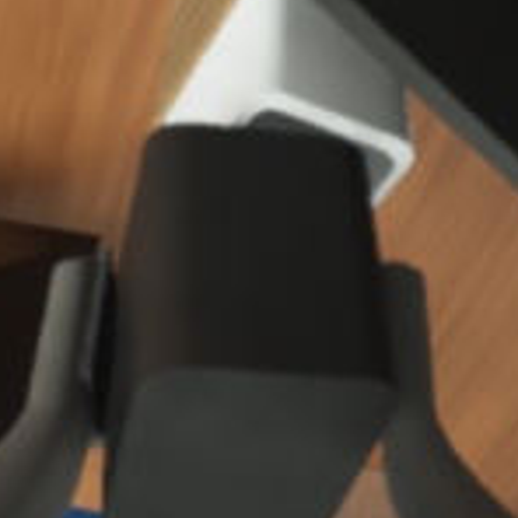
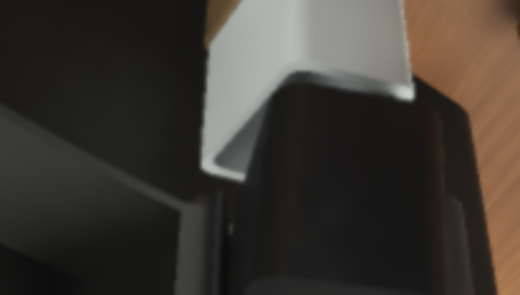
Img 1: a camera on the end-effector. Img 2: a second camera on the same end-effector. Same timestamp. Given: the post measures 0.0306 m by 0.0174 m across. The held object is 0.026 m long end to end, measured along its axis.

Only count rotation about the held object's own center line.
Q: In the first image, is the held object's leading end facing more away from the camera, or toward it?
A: Away
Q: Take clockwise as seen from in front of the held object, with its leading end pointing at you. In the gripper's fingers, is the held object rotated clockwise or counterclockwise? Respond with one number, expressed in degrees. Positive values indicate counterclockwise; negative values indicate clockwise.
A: 13.4
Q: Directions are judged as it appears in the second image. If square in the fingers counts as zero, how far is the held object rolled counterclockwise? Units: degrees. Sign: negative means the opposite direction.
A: -13.4
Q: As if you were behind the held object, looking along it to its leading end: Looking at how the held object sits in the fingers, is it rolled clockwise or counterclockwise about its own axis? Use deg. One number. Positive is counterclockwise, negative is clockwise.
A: -13.4
